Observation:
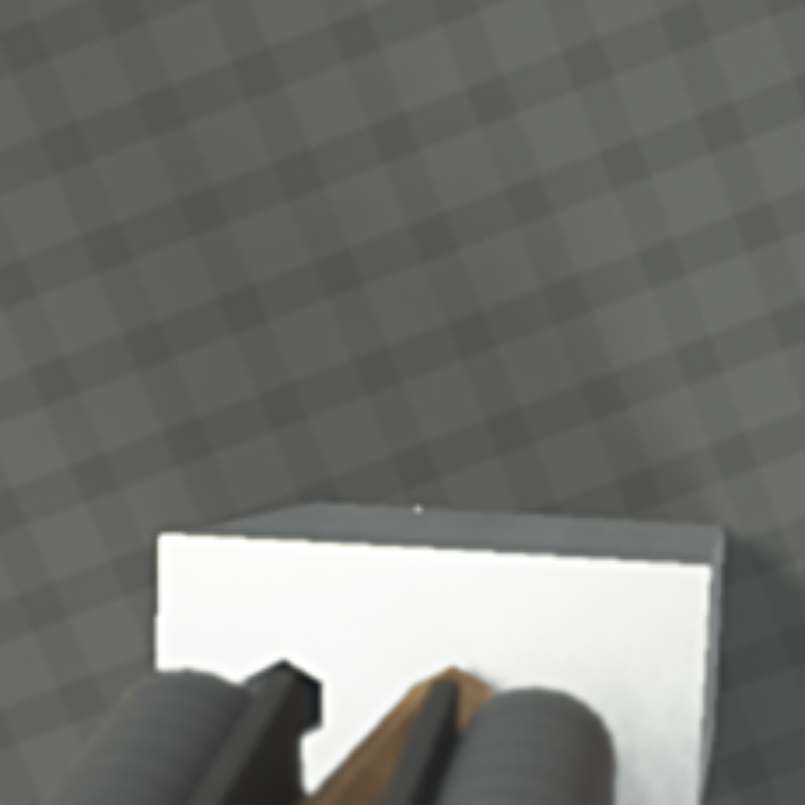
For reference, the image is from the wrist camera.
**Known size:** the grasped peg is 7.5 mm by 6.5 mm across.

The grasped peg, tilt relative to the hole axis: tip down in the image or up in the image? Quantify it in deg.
Can't tell exactly from this view: probably between 23° up and 6° down. I'd look again from closer, or from another side.

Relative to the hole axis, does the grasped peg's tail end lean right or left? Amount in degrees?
Hard to tell from this view: somewhere between 11° left and 19° right. A closer look or another angle would help.

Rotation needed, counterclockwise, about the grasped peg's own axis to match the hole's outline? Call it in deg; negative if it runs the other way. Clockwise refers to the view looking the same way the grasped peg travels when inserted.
0

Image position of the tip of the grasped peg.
[451, 707]

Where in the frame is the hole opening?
[283, 703]

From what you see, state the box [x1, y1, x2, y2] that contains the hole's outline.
[242, 660, 323, 746]

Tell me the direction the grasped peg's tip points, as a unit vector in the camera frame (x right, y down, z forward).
[-0.06, -0.15, 0.99]

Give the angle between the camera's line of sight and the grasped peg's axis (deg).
13

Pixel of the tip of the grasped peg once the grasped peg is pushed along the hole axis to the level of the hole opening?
[458, 700]
